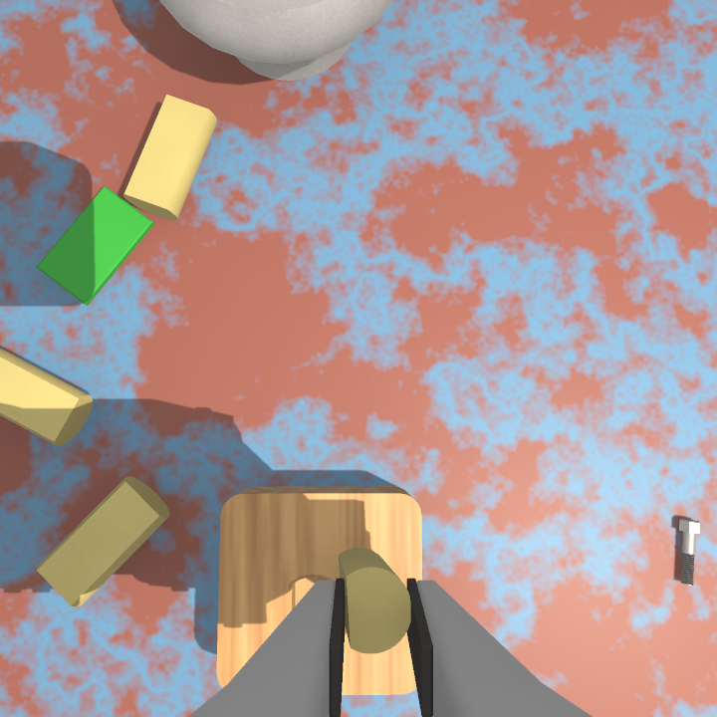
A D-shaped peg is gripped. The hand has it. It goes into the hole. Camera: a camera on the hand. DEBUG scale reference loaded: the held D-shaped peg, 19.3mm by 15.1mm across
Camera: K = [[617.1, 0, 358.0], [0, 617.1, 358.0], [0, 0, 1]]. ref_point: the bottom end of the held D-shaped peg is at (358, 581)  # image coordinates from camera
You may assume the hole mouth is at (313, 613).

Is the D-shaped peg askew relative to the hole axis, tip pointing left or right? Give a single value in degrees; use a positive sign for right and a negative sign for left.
-4

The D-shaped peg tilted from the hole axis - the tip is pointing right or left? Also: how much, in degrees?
left, 4 deg

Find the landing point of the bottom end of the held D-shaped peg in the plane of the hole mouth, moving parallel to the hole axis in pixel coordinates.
(358, 577)

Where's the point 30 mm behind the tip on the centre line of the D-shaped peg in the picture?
(368, 602)

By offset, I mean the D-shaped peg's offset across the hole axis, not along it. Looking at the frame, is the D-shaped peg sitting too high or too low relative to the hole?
Too high

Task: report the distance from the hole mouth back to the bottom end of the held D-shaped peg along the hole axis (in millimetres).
5 mm

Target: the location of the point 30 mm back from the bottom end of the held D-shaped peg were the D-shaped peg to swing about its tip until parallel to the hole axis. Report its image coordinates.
(360, 610)

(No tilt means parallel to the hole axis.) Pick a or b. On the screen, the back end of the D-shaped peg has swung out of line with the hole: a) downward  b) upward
b

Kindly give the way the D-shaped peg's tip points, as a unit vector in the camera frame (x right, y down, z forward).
[-0.08, 0.18, 0.98]

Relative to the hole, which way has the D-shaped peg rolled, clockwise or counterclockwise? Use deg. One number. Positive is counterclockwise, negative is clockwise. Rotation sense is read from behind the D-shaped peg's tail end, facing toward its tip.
3

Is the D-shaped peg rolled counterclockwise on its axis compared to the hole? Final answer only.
yes

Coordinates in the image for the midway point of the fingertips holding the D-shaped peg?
(375, 605)

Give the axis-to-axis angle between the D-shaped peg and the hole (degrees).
5 deg
